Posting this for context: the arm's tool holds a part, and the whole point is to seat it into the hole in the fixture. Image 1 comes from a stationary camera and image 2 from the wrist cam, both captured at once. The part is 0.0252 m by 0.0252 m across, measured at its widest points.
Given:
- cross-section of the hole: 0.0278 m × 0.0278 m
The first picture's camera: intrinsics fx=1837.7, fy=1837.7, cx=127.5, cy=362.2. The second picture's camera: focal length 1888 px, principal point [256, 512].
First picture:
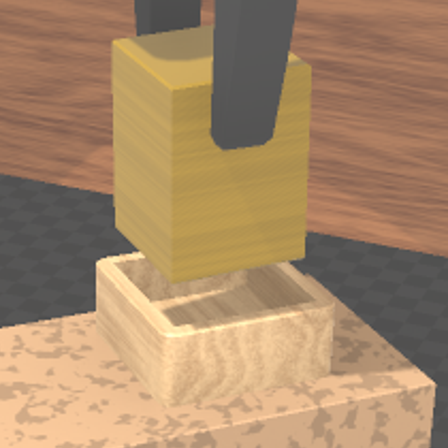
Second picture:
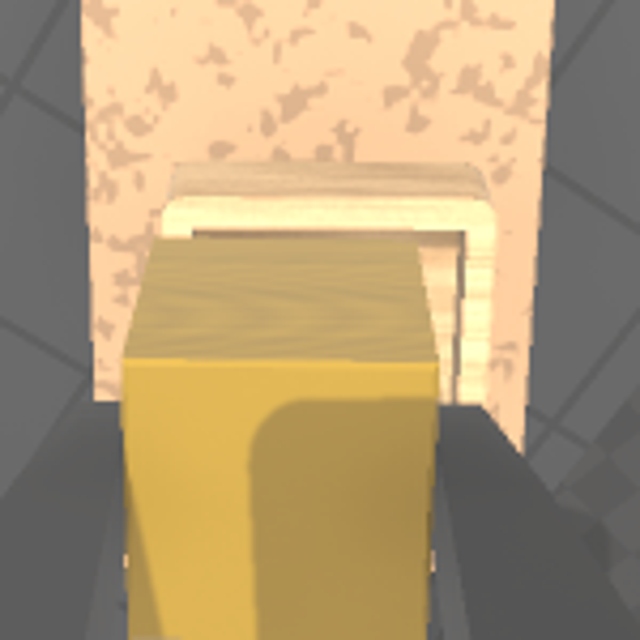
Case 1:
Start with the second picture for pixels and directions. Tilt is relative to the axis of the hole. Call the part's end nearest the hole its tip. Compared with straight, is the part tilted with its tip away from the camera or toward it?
It's tilted with its tip away from the camera.

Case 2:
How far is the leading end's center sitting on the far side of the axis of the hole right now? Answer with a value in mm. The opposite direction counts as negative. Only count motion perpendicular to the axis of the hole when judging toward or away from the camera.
-3.6

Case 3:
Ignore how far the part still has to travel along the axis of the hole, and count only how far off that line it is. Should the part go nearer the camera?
No

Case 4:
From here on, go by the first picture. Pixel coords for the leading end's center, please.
[208, 243]

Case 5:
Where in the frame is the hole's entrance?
[213, 281]

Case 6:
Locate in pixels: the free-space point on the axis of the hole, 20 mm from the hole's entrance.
[216, 179]

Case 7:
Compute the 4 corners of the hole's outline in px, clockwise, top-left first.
[113, 262], [248, 240], [317, 300], [174, 326]

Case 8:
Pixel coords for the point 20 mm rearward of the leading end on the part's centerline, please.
[209, 138]

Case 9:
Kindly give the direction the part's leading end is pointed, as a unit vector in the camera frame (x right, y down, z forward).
[0.01, 0.87, 0.49]

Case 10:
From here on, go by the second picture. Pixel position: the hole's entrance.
[326, 357]

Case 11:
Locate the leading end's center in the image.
[283, 361]

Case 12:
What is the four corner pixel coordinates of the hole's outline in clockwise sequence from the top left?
[191, 227], [467, 229], [454, 480], [194, 477]

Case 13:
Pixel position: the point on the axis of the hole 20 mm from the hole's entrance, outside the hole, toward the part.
[330, 434]

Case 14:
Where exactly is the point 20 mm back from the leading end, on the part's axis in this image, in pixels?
[281, 437]

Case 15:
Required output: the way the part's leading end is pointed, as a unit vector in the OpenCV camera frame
[0.03, -0.41, 0.91]

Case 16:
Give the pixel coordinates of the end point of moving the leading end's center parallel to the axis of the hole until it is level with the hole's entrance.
[284, 326]

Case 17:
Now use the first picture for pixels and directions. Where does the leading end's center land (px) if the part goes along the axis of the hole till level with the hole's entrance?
[206, 294]
